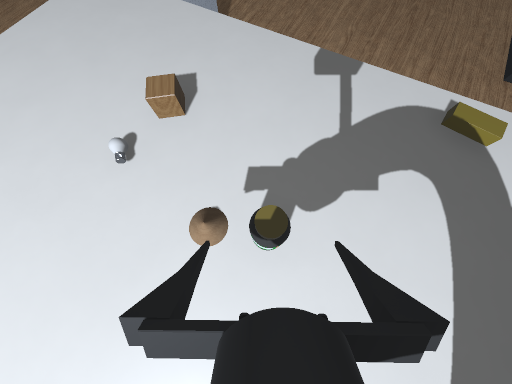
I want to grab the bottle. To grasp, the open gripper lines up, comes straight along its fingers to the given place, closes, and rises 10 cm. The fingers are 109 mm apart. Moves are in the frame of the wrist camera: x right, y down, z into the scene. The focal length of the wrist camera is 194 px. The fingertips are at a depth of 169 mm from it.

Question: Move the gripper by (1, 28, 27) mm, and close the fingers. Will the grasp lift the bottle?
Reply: No.
